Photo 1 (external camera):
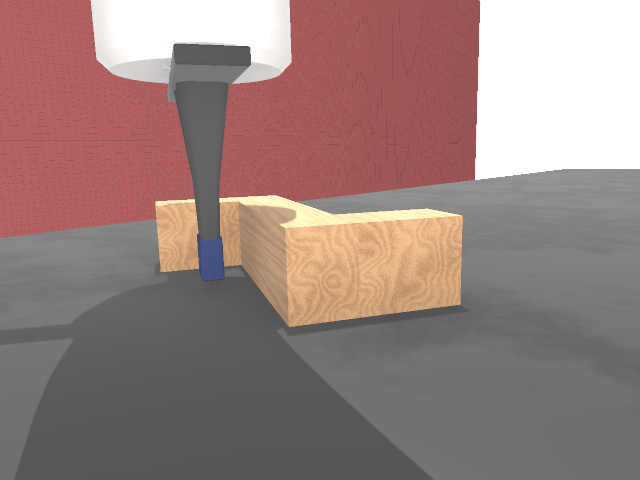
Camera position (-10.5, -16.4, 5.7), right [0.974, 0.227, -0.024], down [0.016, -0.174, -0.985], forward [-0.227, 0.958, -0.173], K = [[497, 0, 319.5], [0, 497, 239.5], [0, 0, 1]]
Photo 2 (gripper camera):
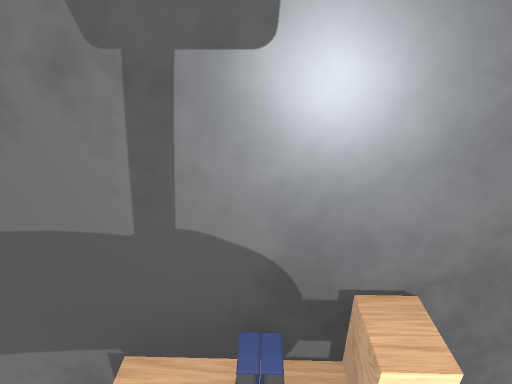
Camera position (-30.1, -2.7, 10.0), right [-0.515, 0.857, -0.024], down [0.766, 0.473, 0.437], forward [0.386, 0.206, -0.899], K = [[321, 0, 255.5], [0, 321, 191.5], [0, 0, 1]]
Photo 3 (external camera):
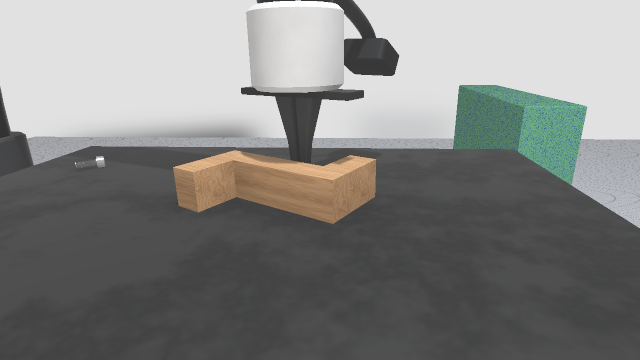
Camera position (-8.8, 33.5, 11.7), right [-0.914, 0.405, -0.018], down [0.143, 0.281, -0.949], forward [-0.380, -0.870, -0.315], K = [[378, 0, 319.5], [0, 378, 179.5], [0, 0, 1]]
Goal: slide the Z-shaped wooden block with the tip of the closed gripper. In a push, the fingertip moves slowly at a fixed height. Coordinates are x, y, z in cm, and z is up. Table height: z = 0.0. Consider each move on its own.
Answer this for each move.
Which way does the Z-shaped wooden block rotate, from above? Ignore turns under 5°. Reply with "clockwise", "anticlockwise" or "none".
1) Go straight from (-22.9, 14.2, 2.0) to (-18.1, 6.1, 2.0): none
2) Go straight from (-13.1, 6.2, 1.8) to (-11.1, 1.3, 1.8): clockwise
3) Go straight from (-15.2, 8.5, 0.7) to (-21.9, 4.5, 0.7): anticlockwise
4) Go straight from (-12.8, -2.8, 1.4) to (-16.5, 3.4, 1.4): none
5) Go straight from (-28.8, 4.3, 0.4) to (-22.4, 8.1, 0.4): clockwise
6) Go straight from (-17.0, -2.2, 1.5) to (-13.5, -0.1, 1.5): anticlockwise
